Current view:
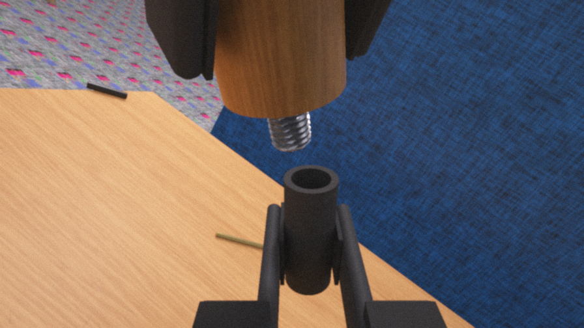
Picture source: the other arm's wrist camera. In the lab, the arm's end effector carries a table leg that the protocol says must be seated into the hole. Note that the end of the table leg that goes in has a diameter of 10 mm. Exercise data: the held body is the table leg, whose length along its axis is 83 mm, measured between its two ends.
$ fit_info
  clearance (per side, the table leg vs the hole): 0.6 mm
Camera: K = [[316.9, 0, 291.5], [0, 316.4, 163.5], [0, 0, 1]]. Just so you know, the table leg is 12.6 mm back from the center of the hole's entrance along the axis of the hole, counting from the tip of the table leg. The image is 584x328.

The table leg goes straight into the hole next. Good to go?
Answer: Not yet. Swing the table leg's rear end 7 degrees right and 10 degrees away from the camera, pivoting on its tip. Move the table leg 5.2 mm right and 3.1 mm away from the camera. Then slide it straight in.
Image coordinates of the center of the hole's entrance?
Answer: (311, 178)
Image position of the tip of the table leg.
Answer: (291, 140)
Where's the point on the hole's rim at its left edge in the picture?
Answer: (290, 177)
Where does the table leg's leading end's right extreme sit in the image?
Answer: (311, 138)
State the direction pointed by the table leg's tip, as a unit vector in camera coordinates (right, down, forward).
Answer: [0.13, 0.78, 0.62]
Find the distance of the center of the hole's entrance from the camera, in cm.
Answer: 8.7 cm
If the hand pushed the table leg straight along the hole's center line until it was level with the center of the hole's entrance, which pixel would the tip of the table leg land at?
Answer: (291, 183)
